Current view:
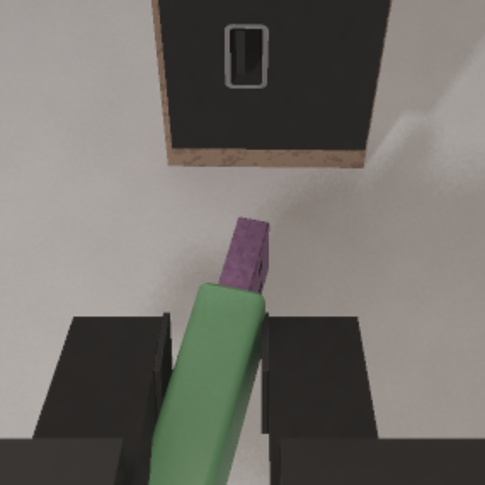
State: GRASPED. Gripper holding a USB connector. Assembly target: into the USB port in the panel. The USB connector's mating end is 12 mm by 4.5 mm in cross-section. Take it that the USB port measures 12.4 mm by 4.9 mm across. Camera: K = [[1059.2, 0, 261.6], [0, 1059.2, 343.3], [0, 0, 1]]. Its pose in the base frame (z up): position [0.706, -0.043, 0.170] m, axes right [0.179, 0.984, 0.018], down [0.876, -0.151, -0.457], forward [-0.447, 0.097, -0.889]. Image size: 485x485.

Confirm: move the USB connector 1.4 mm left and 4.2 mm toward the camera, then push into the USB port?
Not yet. Tilt the USB connector's rear end 13° right, pivoting on its tip. Then make that move, and slide it straight in.
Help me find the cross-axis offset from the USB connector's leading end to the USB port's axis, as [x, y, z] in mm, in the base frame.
[-0.2, -1.3, 4.2]
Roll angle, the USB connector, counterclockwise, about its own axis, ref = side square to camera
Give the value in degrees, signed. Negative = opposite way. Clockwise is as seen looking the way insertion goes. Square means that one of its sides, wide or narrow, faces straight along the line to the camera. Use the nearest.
9
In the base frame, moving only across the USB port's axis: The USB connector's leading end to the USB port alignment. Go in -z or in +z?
+z
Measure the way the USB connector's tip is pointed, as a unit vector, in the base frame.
[-0.92, 0.40, -0.03]
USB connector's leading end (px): [254, 243]
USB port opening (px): [246, 57]
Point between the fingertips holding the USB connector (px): [216, 342]
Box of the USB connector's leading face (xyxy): [238, 215, 269, 268]
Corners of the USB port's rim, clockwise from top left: [229, 28], [263, 28], [261, 85], [230, 84]
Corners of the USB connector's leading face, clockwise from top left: [238, 215], [269, 221], [269, 268], [239, 263]
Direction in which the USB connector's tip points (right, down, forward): [0.23, -0.85, 0.47]
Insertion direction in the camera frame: [0.00, -0.89, 0.46]
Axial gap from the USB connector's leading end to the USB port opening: 31.0 mm
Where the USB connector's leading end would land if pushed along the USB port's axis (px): [254, 76]
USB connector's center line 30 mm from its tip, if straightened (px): [253, 436]
